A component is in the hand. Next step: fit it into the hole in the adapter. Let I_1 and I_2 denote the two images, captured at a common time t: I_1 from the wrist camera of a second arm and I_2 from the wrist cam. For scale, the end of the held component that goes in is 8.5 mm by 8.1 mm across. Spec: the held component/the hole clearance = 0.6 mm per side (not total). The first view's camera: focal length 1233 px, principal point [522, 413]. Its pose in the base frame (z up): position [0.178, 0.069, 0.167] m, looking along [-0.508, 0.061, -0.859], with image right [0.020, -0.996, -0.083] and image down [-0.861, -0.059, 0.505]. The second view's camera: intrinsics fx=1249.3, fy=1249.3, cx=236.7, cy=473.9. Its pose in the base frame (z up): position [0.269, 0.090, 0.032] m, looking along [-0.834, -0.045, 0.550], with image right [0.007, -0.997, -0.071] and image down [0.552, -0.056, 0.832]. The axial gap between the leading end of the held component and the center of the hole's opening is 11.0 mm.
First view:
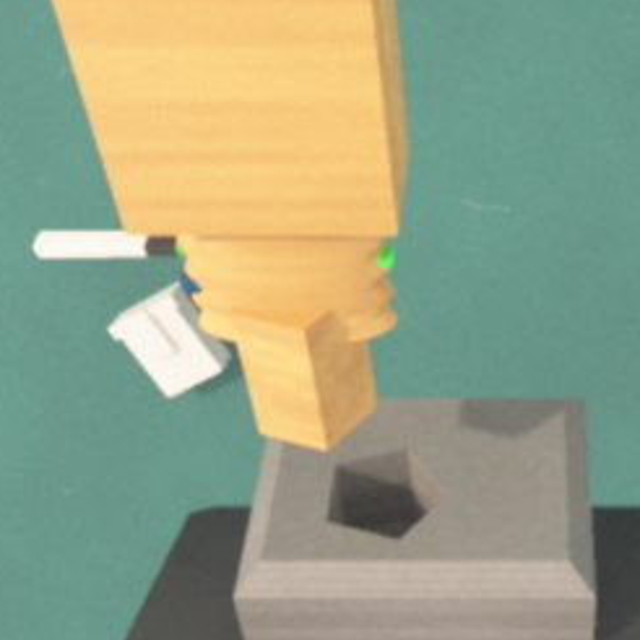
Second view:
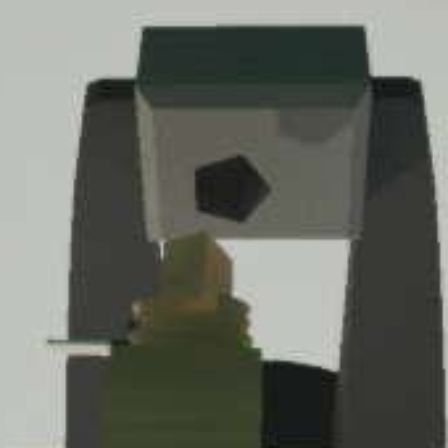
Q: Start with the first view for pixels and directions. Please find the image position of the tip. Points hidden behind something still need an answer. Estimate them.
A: [316, 409]

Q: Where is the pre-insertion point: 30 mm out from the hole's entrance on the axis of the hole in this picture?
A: [346, 171]

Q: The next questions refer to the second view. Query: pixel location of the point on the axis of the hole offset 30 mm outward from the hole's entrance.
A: [225, 353]

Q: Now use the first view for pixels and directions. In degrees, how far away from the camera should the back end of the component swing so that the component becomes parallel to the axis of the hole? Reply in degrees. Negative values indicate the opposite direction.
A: 2

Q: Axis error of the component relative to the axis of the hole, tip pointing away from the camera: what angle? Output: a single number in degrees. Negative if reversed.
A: 2

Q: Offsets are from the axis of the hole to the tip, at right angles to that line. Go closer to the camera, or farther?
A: Farther.

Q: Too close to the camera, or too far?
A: Too close.

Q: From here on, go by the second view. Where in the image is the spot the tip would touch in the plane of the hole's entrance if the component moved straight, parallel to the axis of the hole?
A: [198, 203]

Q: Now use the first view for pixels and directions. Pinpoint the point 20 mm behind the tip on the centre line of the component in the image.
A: [271, 182]

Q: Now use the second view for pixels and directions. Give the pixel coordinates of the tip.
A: [195, 258]

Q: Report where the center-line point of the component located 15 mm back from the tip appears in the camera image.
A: [189, 347]

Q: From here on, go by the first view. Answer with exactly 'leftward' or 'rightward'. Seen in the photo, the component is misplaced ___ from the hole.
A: leftward

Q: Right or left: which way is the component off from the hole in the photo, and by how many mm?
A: Left, 4.2 mm

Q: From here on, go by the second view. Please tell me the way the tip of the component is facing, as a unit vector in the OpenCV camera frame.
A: [0.02, -0.76, 0.65]

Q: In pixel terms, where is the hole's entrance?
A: [229, 189]

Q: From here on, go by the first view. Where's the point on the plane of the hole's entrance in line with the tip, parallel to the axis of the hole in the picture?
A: [332, 510]

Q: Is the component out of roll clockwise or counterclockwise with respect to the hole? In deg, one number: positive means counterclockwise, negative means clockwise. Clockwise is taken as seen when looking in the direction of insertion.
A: -1

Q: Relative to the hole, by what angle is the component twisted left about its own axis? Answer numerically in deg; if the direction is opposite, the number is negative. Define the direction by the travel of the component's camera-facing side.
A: 1

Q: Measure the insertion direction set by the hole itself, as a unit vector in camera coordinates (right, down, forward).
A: [0.00, 0.72, 0.70]

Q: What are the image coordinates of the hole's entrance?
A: [383, 492]

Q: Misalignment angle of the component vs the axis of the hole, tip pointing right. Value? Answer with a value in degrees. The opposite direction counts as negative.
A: 1

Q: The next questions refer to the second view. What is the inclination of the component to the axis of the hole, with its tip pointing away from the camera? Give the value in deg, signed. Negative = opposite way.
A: -3

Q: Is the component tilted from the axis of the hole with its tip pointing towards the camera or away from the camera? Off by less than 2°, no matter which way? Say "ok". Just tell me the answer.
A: Towards
